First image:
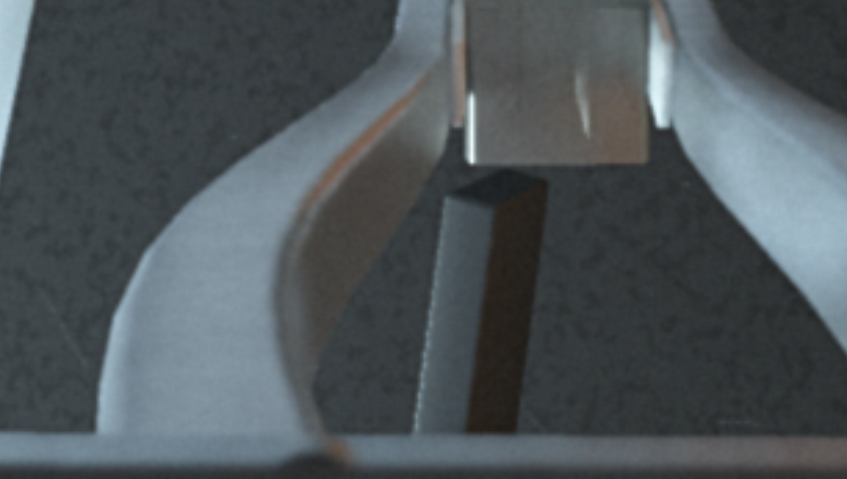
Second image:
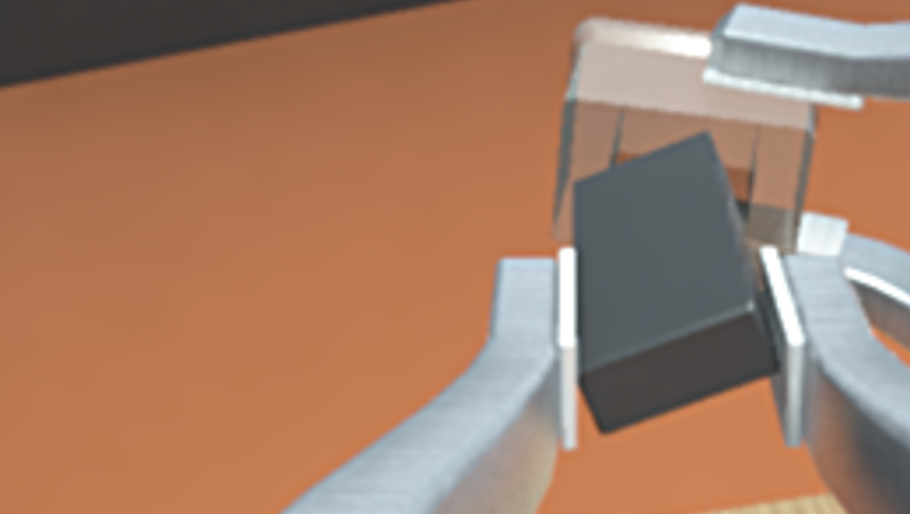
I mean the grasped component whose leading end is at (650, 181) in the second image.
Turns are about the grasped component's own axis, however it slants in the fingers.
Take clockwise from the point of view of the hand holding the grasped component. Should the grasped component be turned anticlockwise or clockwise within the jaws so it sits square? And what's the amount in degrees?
Clockwise, 22 deg

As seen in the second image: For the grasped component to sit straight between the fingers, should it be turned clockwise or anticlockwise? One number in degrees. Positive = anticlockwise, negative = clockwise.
-22

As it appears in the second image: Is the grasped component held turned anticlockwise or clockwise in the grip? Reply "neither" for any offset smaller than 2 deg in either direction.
Anticlockwise
